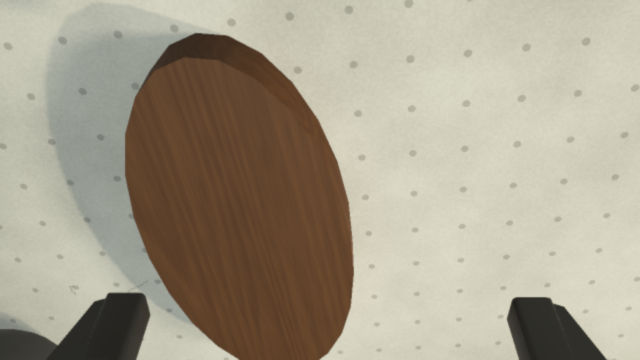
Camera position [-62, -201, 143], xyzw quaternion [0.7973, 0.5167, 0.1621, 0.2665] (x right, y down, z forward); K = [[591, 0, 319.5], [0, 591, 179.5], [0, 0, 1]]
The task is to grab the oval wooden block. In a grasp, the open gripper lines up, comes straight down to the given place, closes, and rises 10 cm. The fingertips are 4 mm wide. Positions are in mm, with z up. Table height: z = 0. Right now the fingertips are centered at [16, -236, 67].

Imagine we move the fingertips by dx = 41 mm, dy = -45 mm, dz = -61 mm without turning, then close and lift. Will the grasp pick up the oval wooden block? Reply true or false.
true

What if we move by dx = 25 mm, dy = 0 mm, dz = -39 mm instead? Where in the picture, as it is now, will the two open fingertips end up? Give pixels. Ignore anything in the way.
[238, 249] and [495, 252]

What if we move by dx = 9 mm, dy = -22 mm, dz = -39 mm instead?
[133, 234] and [394, 236]
